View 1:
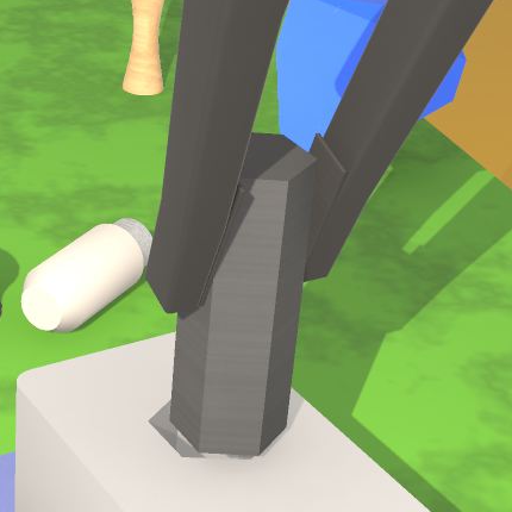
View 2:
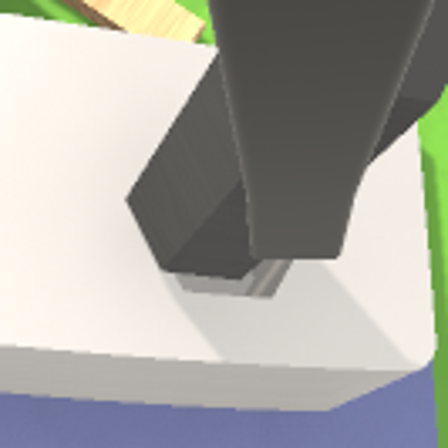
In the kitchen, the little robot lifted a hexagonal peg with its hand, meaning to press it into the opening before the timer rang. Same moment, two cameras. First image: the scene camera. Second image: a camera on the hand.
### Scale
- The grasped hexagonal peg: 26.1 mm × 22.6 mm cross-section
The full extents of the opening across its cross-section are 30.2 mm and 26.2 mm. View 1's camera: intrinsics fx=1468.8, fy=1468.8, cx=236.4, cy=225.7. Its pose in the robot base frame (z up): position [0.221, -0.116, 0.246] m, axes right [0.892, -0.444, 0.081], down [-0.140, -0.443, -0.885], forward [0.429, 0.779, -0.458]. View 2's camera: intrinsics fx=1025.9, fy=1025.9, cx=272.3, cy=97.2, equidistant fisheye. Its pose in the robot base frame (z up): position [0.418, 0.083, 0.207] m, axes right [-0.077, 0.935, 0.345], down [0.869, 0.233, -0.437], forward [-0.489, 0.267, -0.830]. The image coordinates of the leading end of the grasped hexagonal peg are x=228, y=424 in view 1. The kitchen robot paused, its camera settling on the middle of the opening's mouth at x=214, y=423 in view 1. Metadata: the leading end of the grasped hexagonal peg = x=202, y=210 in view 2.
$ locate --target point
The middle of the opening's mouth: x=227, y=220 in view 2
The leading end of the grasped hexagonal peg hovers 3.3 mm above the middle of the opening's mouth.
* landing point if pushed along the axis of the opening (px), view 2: x=197, y=217
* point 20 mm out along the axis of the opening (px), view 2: x=268, y=176
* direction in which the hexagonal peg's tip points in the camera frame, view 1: [-0.08, 0.89, 0.46]
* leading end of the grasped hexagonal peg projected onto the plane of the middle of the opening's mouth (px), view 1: x=226, y=436
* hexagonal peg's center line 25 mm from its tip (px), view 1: x=237, y=328
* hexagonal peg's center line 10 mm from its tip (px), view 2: x=221, y=188
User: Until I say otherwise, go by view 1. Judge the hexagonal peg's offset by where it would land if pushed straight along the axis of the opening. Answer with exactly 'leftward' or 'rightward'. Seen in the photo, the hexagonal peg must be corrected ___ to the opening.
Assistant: leftward
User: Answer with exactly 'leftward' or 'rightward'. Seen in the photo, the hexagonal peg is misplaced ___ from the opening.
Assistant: rightward
